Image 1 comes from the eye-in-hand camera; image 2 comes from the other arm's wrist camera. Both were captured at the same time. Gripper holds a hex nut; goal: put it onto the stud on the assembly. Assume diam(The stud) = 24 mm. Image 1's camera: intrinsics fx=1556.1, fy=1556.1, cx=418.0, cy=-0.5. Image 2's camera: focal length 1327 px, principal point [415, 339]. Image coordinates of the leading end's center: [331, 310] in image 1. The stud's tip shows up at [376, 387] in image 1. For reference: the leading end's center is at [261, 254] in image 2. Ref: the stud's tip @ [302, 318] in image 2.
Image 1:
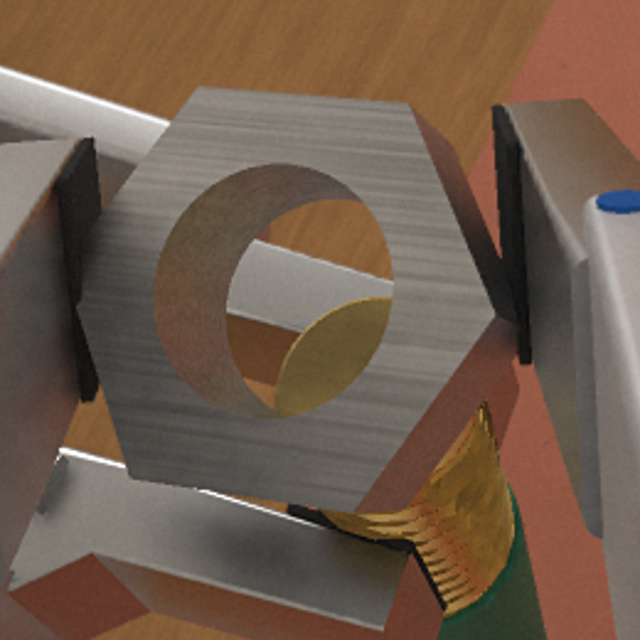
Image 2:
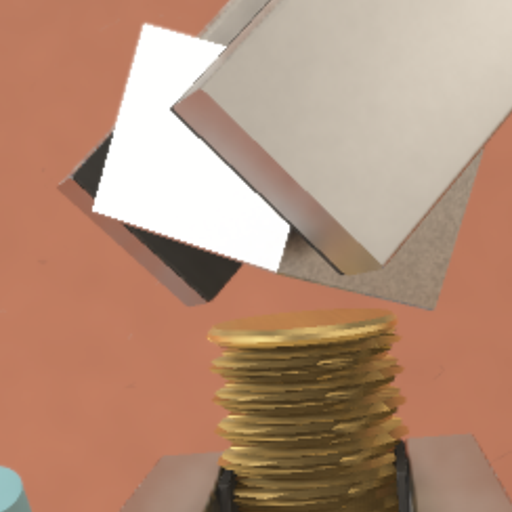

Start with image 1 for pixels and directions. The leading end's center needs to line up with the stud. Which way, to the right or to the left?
right
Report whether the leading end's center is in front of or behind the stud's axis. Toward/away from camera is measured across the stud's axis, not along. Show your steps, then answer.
Image 1: leading end at [331, 310], stud at [376, 387]
Image 2: leading end at [261, 254], stud at [302, 318]
Let g be the gap along the axis, d the offset away from image 1's camera, and s the offset to the right in image 1
s ≈ -1.6 mm
In image 1 it looks 9.4 mm out along the axis: 0.43 g + 0.9 d + 0.01 s = 9.4
In image 2 it looks 7.8 mm out along the axis: 1.0 g - 0.06 d + 0.08 s = 7.8
Solving: g = 8.3 mm, d = 6.5 mm
=> behind
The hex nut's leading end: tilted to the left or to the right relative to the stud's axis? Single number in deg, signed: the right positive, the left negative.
13
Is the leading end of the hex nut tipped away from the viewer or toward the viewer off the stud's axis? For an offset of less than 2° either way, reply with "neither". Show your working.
Leading end at [331, 310]
20 mm back along its center line: [272, 288]
If it were straight, that would be at [297, 218]
The difference has a component of 49.7 px toward the viewer
At about 8.86 px/mm, that's 49.7 / 8.86 = 5.6 mm
Its tail end leans asin(5.6 / 20) = 16° that way, so its leading end points away from the viewer
=> away
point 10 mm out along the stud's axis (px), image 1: [362, 348]
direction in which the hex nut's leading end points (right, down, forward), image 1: [0.23, 0.29, 0.93]
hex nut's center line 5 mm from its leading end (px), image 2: [273, 213]
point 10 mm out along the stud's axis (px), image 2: [295, 236]
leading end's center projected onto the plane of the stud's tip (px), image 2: [267, 326]
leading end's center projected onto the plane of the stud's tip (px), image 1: [344, 343]
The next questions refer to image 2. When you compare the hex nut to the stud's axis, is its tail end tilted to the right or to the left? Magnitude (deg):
right, 21°
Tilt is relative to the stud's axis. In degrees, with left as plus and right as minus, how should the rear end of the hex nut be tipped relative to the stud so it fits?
+21°
